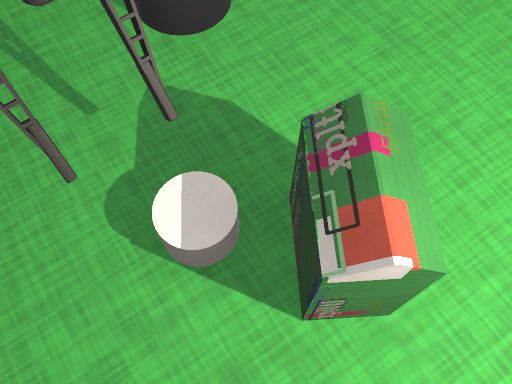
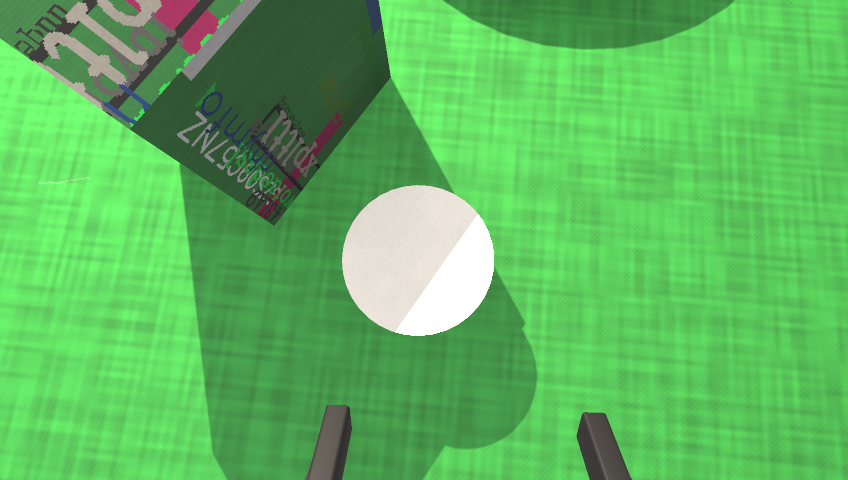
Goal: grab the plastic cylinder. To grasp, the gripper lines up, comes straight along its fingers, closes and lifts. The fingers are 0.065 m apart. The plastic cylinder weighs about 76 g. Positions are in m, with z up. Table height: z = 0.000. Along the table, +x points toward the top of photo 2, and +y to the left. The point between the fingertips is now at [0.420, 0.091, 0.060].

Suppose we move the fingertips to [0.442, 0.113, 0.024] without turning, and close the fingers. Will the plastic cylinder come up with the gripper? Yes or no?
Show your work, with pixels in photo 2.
Open fingertips: [311, 337] and [484, 341]
Their height above the table: 0.024 m
Way in: clear.
The fingers overlap it by 0.002 m from their tips.
They only catch its edge, so the first finger pushes it aside.
Answer: No
